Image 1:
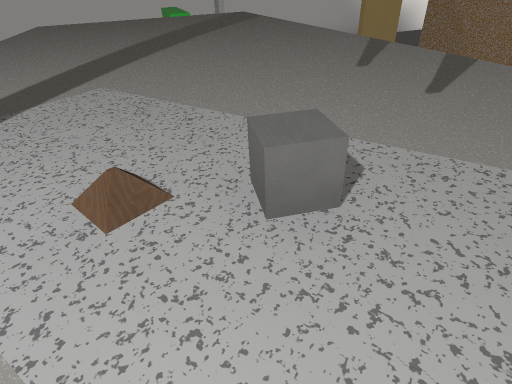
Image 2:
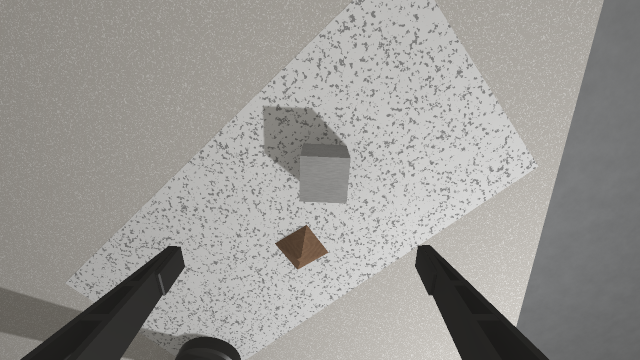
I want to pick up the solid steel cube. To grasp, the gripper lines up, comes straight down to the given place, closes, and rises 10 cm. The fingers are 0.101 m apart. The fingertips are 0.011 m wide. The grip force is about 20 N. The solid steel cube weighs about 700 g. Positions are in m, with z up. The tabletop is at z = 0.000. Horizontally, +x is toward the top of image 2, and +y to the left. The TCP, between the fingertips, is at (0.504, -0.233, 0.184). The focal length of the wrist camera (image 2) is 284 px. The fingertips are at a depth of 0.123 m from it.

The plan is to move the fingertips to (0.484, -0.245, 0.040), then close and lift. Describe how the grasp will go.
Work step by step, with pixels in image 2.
Open fingertips: (269, 178) and (378, 177)
Their height above the table: 0.040 m
Way in: clear.
The fingers overlap it by 0.005 m from their tips.
Width at the pads: 0.045 m
Once gripped, the pads press on it head-on.
Weight: about 700 g
Center of mass: (323, 172), 0.001 m horizontally from the middle of where it's gripped
The pads can hold that.
Answer: It's held firmly, and lifts cleanly.

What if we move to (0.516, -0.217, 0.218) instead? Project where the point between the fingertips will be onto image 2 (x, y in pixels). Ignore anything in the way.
(238, 290)

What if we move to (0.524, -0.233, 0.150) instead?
(303, 184)

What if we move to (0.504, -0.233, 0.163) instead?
(302, 230)

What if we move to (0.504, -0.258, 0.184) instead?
(355, 256)
